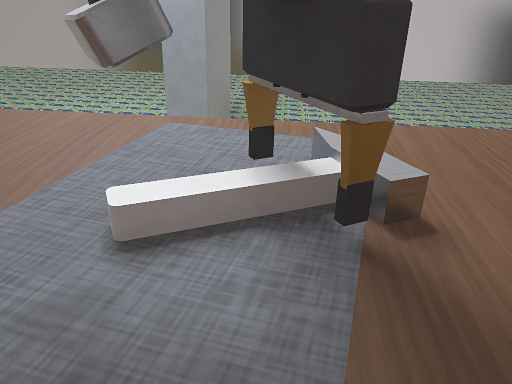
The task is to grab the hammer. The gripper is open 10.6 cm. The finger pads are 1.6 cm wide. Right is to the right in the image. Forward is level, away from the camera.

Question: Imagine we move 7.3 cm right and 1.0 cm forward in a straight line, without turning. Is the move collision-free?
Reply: No.
